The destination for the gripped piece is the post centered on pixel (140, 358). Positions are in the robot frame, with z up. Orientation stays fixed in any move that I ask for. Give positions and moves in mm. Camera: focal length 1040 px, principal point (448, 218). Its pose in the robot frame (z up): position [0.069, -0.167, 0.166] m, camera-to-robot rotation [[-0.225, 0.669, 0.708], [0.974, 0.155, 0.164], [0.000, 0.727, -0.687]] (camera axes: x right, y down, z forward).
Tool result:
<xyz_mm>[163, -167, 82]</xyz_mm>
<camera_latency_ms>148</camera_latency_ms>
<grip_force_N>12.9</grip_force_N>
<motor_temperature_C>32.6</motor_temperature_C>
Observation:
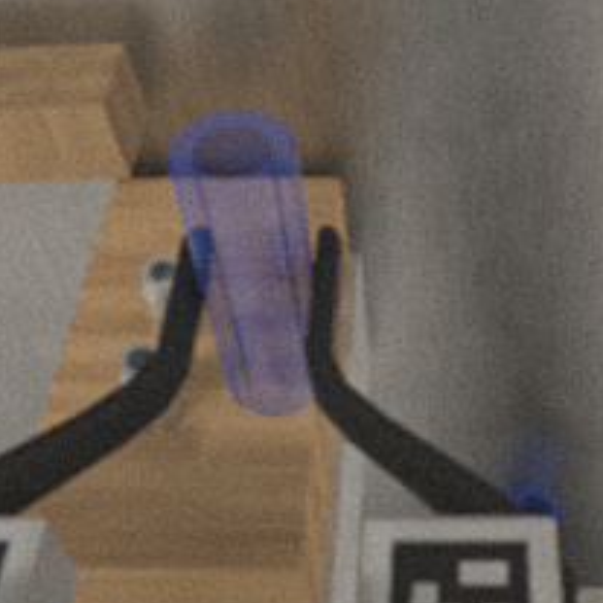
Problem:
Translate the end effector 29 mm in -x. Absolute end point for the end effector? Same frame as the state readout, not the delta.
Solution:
[134, -167, 82]
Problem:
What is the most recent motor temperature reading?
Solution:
32.6 C
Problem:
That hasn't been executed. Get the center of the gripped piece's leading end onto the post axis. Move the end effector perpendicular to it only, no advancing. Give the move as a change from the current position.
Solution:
[4, -19, -4]
